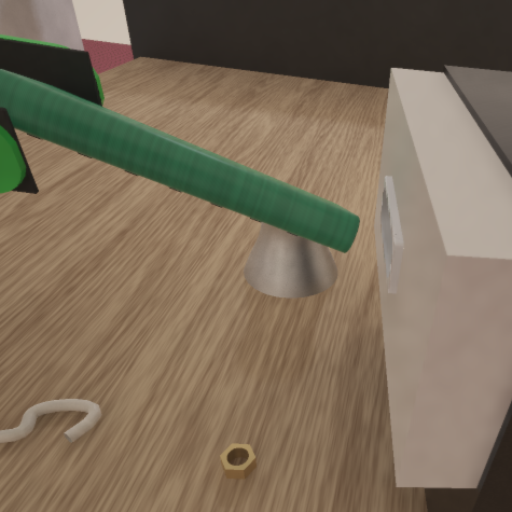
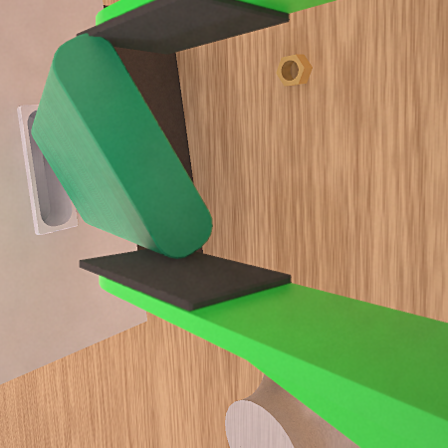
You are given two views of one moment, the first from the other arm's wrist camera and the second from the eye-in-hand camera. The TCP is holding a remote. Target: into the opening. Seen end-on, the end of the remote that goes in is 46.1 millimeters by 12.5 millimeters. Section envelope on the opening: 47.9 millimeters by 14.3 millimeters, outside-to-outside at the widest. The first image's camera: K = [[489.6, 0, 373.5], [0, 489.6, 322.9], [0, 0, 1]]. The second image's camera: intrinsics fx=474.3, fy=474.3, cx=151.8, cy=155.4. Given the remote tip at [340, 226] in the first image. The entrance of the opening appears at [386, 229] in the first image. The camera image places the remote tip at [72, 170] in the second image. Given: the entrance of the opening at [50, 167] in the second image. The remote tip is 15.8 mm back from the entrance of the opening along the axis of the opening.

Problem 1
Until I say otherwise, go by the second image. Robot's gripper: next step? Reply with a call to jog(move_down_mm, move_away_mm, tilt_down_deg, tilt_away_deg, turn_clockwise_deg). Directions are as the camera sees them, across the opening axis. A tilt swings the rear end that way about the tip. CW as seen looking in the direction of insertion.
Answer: jog(-2.0, -1.2, 2, 22, 22)
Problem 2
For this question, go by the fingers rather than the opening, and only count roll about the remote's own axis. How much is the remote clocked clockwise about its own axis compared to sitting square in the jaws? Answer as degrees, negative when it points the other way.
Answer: -30
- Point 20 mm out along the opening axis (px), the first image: [328, 225]
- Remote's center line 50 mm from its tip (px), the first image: [196, 169]
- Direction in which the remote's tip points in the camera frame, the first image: [0.89, 0.29, 0.36]
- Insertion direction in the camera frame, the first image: [0.99, 0.05, 0.09]
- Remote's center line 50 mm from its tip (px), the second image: [93, 162]
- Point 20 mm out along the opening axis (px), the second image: [74, 165]
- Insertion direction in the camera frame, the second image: [-0.62, 0.07, 0.78]
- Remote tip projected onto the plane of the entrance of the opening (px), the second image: [53, 172]
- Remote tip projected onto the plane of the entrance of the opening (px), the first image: [385, 229]
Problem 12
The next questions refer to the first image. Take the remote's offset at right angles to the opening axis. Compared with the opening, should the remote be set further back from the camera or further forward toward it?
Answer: Further forward
